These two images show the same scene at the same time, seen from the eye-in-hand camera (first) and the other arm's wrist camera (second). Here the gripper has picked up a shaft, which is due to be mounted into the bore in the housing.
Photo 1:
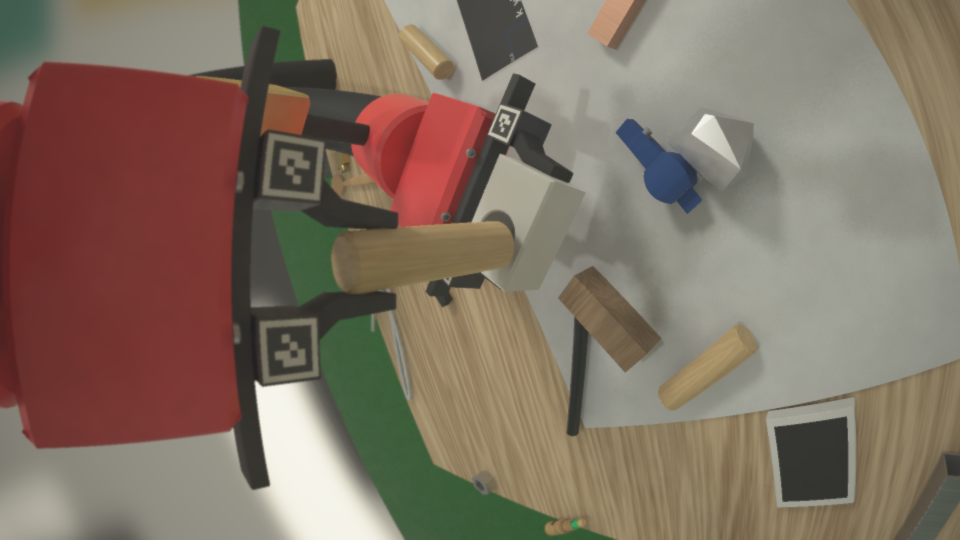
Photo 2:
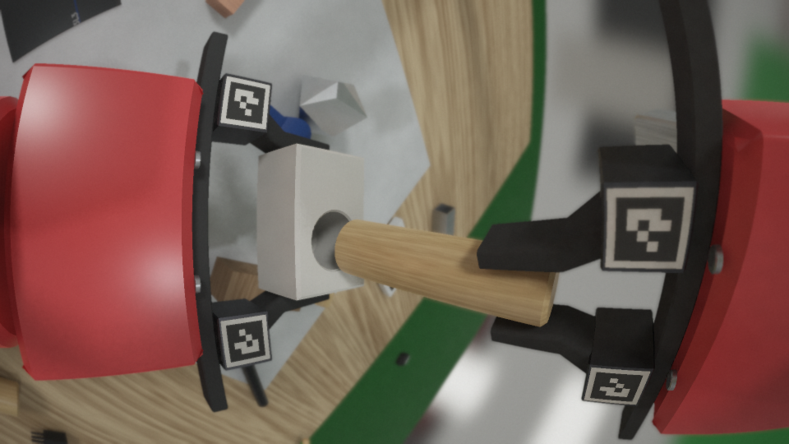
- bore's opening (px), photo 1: x=495, y=234
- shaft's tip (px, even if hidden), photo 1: x=498, y=244
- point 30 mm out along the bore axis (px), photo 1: x=437, y=228
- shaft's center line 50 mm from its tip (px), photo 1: x=385, y=258
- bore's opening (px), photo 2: x=335, y=240
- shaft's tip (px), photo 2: x=351, y=246
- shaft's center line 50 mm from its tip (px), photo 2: x=499, y=279
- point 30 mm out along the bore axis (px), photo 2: x=412, y=244
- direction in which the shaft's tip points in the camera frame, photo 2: [-0.81, -0.13, 0.57]
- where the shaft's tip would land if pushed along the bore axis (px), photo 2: x=346, y=245
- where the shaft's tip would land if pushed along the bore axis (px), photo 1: x=502, y=245
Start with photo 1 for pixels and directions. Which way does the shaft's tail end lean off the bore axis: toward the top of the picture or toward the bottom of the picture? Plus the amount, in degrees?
down, 8 degrees
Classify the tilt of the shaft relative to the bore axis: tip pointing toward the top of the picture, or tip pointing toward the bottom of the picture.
up
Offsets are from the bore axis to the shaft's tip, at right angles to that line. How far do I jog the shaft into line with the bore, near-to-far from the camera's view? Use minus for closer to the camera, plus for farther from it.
+4.1 mm
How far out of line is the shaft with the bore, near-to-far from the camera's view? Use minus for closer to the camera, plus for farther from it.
-4.1 mm
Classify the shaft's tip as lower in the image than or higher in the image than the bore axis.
lower
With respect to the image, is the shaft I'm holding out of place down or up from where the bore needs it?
down
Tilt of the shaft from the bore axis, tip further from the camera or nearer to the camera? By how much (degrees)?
nearer, 1 degree
